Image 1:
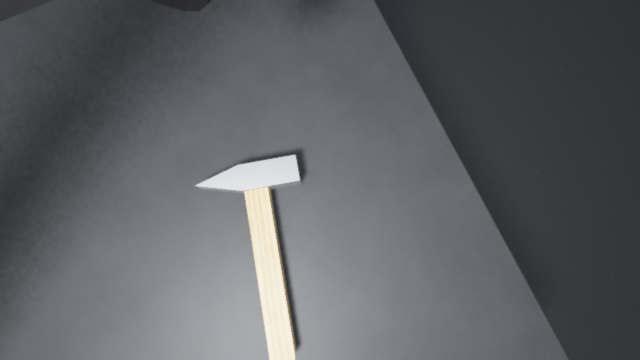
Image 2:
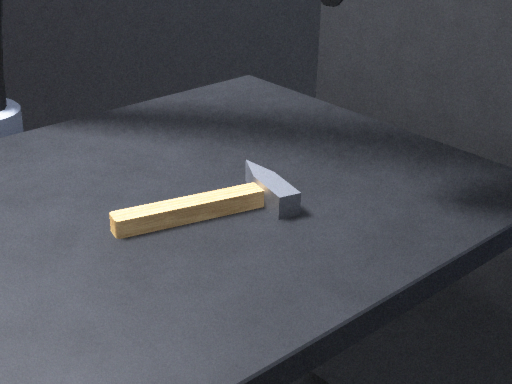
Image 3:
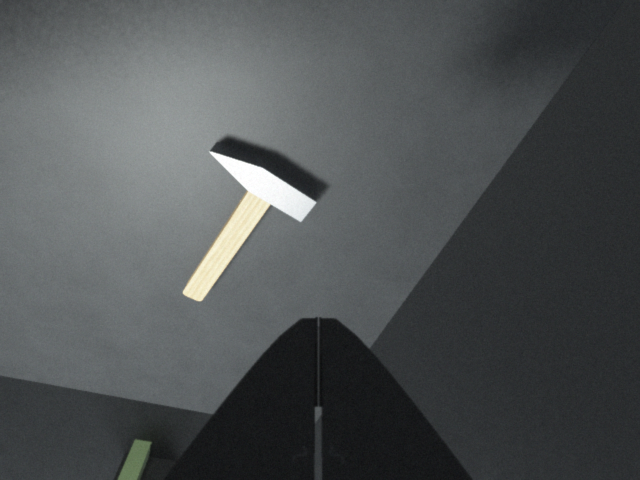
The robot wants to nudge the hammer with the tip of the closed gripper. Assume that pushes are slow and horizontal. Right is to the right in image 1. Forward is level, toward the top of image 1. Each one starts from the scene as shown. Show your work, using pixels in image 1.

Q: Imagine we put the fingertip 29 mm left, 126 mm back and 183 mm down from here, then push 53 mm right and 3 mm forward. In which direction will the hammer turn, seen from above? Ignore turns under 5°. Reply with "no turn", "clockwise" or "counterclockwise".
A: Center of mass: (259, 185)
Path: (230, 258) to (288, 255)
Looking along the push, its line passes 66 mm right of the center of mass.
Pushing on the right turns it counterclockwise.
Answer: counterclockwise

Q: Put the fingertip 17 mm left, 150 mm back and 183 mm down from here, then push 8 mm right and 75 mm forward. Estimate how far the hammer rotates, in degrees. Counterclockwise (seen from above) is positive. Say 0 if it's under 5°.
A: Center of mass: (259, 185)
Path: (242, 286) to (253, 203)
Looking along the push, its line passes 3 mm left of the center of mass.
The fingertip meets that side 74° from head-on, so it slides along it, and the force ends up right of the center of mass.
That turns it counterclockwise.
Answer: 21

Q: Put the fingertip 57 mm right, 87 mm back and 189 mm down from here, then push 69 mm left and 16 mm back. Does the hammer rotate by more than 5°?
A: Center of mass: (259, 185)
Path: (325, 215) to (251, 232)
Looking along the push, its line passes 41 mm left of the center of mass.
Pushing on the left turns it clockwise.
Answer: Yes

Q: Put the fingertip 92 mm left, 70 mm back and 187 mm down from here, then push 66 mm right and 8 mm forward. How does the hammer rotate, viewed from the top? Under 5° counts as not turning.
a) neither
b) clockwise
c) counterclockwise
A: Center of mass: (259, 185)
Path: (167, 197) to (237, 189)
Looking along the push, its line passes 1 mm right of the center of mass.
The fingertip meets that side 78° from head-on, so it slides along it, and the force ends up left of the center of mass.
That turns it clockwise.
Answer: b

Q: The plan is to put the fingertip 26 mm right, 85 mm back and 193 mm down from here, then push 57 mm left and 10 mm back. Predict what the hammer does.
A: Center of mass: (259, 185)
Path: (292, 214) to (232, 225)
Looking along the push, its line passes 31 mm left of the center of mass.
Pushing on the left turns it clockwise.
Answer: It slides, and turns clockwise by about 50° (seen from above).
